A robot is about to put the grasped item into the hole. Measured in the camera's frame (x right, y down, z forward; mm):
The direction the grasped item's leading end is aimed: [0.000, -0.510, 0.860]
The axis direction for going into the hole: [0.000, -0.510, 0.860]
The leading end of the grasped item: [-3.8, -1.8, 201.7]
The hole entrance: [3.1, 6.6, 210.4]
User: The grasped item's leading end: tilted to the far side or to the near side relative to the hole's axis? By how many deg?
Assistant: 0°
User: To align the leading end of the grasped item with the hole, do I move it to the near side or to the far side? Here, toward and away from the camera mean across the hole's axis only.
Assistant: far side
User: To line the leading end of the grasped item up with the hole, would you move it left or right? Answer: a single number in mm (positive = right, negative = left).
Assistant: 6.9
